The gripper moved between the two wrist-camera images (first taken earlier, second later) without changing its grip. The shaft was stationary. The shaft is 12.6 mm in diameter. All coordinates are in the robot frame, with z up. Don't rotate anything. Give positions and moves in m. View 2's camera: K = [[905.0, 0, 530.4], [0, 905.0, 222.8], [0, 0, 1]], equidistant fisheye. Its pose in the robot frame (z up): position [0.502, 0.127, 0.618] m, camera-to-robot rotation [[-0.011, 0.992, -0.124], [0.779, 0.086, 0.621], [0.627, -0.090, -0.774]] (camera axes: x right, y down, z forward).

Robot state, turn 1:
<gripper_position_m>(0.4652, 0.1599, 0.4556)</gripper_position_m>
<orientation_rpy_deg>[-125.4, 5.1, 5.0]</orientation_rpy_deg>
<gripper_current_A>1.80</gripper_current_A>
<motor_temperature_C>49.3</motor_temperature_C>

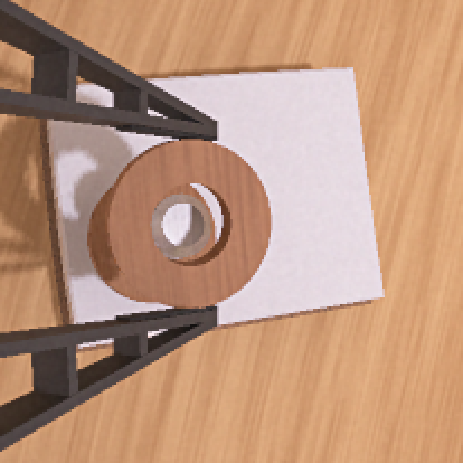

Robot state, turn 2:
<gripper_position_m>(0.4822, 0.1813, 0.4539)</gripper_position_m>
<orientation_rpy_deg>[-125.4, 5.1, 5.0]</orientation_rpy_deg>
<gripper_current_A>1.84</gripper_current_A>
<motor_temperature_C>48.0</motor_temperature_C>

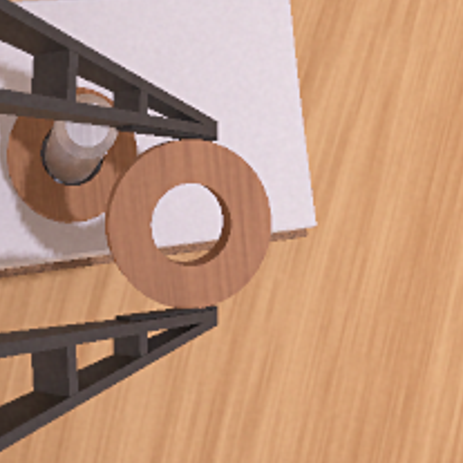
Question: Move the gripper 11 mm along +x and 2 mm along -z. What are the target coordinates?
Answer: (0.4932, 0.1813, 0.4519)

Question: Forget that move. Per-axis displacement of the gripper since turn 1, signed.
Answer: (0.0170, 0.0214, -0.0017)

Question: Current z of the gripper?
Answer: 0.4539

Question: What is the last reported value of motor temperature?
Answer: 48.0 C
